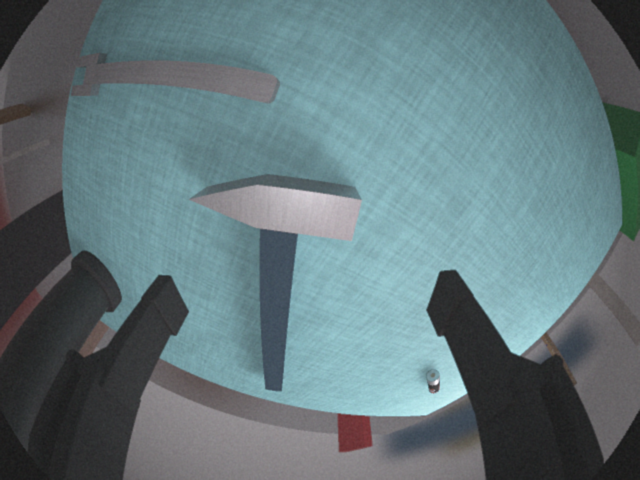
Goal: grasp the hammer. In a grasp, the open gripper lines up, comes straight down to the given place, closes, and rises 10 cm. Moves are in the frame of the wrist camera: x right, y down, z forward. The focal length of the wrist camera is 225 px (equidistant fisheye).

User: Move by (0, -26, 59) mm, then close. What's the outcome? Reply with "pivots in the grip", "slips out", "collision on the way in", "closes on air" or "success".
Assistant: success
